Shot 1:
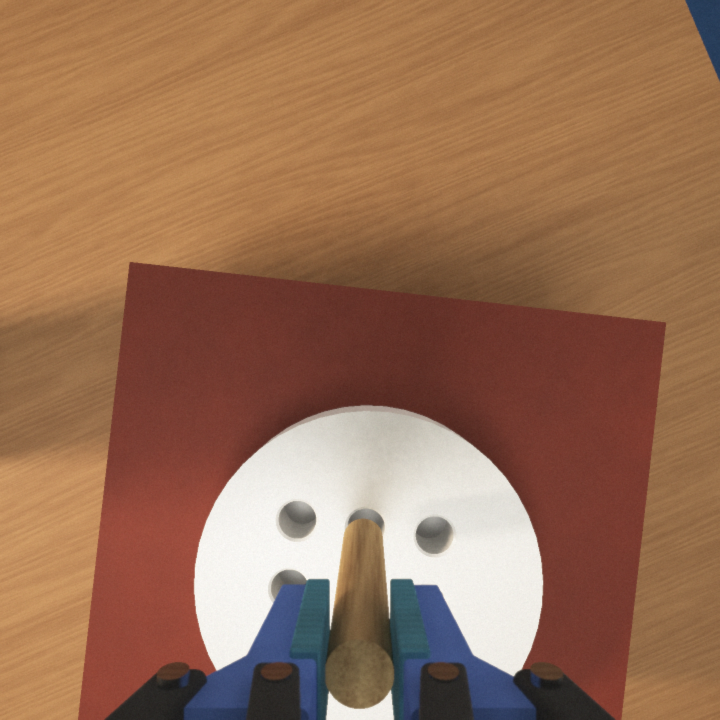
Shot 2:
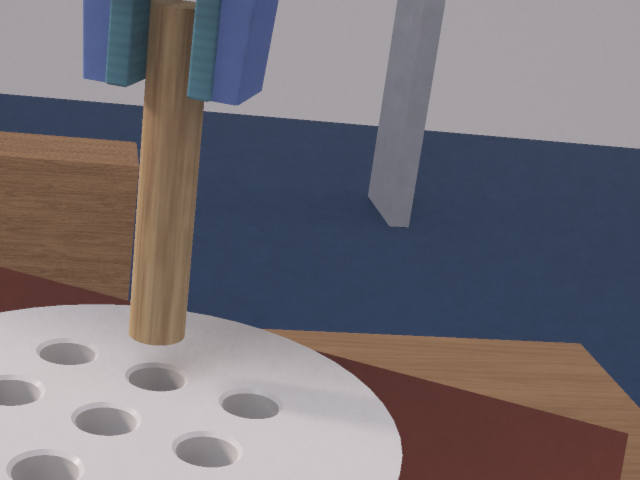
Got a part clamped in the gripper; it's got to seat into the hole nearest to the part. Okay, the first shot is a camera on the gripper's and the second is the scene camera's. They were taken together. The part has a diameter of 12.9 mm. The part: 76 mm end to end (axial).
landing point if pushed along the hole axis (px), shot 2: (152, 375)
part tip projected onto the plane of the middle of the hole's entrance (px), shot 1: (362, 528)
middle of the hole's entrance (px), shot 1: (366, 528)
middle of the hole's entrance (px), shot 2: (157, 376)
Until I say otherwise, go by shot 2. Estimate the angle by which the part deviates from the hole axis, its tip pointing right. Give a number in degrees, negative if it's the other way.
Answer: +0.8
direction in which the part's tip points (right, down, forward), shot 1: [0.02, 0.00, 1.00]
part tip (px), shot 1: (363, 538)
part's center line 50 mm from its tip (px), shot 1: (361, 609)
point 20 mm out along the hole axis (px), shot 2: (164, 298)
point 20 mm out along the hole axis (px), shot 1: (366, 548)
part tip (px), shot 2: (156, 333)
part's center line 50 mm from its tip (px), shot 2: (172, 123)
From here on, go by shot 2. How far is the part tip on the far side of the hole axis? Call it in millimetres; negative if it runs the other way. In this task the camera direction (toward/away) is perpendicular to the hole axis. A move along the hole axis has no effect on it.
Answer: +0.4
